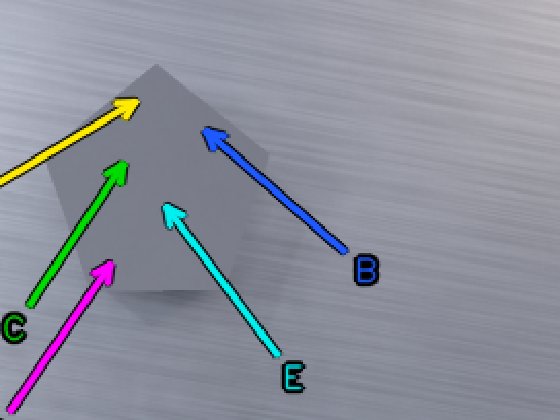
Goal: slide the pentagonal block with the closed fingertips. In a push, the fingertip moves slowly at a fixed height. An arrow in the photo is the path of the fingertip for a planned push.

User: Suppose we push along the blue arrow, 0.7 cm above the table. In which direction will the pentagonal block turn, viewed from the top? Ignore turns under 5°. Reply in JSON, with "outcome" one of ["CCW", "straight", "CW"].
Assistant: {"outcome": "CCW"}
